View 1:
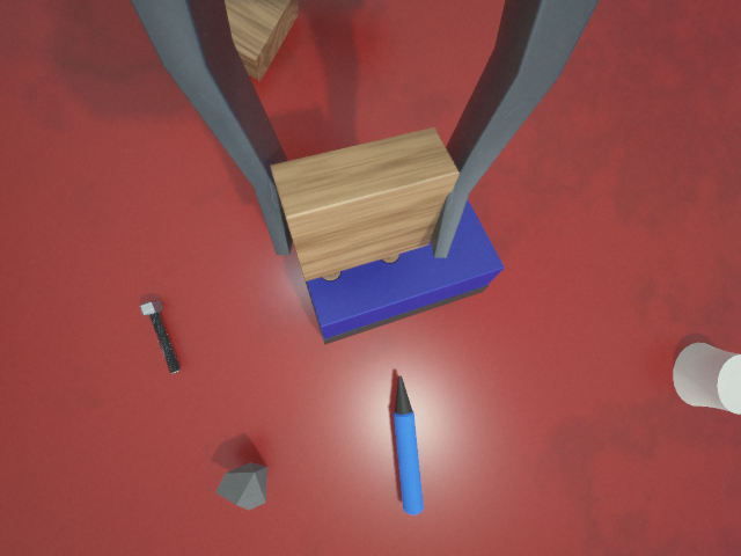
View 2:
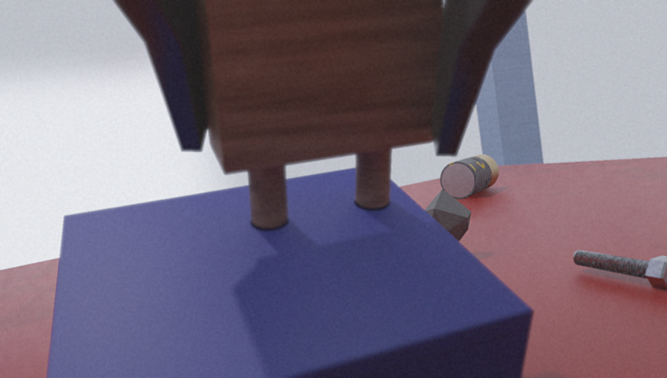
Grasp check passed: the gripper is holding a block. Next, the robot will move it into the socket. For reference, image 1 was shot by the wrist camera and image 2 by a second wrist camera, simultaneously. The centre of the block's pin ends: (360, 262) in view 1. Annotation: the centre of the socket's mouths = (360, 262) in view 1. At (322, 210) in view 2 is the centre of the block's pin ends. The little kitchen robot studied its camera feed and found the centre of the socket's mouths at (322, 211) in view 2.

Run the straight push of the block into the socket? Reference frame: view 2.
Yes. It's lined up and straight, so guide it straight in.

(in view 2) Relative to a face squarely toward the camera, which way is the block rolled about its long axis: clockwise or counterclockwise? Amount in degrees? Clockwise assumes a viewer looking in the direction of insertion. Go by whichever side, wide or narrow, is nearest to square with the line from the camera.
19° counterclockwise

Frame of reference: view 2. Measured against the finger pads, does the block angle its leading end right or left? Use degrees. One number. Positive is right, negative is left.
2

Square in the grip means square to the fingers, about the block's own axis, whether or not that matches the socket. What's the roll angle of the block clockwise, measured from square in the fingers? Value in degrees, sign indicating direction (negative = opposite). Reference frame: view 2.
-20
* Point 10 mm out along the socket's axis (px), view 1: (361, 251)
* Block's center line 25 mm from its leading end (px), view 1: (362, 230)
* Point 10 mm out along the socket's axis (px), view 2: (321, 170)
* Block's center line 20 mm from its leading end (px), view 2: (321, 126)
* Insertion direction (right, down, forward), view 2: [0.01, 0.90, 0.44]
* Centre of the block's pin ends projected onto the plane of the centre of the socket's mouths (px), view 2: (322, 211)
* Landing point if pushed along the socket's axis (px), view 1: (360, 262)
